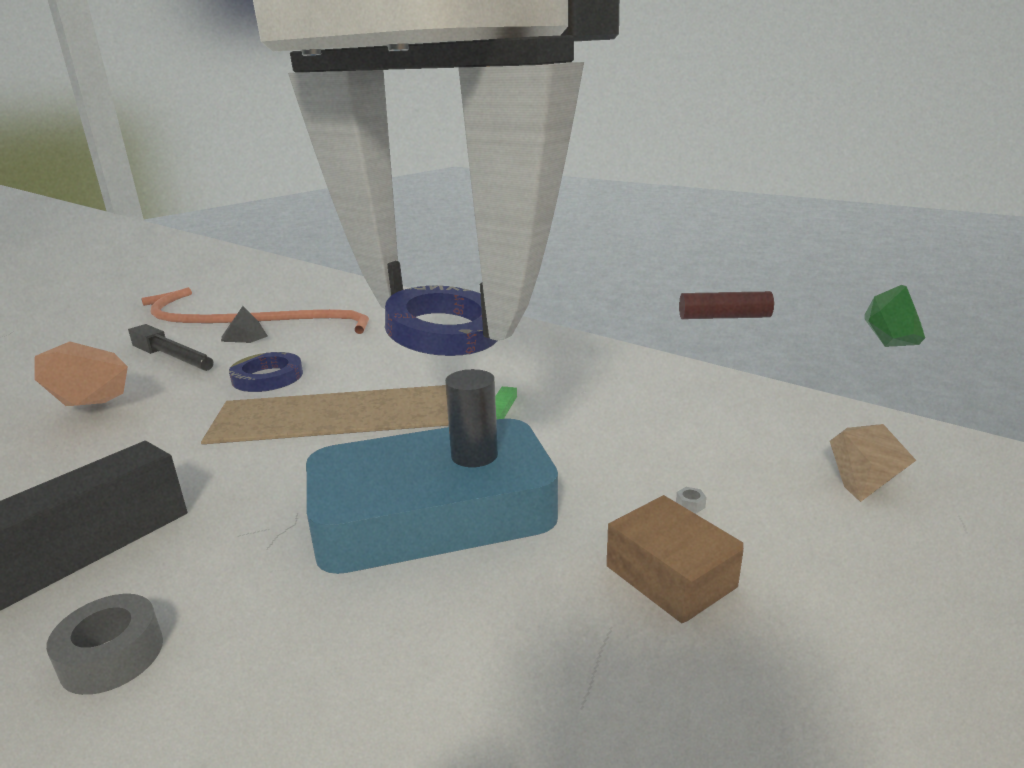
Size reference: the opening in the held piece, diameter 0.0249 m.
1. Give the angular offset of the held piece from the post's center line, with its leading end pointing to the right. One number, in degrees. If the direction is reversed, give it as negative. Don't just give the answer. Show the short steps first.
Leading end at (443, 329)
10 mm back along its center line: (444, 301)
If it were straight, that would be at (441, 300)
The difference has a component of 3.9 px to the right
At about 3.06 px/mm, that's 3.9 / 3.06 = 1.3 mm
Its rear end leans asin(1.3 / 10) = 7° that way, so its leading end points to the left
Final answer: -7
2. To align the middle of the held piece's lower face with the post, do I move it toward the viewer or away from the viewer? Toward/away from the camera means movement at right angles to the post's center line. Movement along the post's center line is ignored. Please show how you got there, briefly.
Leading end at (443, 329), post at (469, 379)
Gap along the axis ≈ 23.2 mm
Pushed straight on, it lands at (447, 391)
Its miss has a component of 10.8 px toward the viewer
Scale that way ≈ 1.19 px/mm
Offset = 10.8 / 1.19 = 9.1 mm
Final answer: Away
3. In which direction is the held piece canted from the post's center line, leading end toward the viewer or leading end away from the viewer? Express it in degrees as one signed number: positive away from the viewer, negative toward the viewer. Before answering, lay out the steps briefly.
If it were straight, the held piece would be seen about 70° from end-on
It's seen about 64° from end-on
Its rear end leans 70 - 64 = 6° toward the viewer, so its leading end points away from the viewer
Final answer: 6
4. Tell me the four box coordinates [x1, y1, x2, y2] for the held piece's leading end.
[385, 305, 500, 356]
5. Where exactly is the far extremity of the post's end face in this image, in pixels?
(468, 369)
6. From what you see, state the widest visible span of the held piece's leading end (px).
115
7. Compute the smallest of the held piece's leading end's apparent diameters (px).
50
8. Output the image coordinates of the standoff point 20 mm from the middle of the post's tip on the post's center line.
(466, 327)
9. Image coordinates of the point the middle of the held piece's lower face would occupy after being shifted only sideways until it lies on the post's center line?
(466, 318)
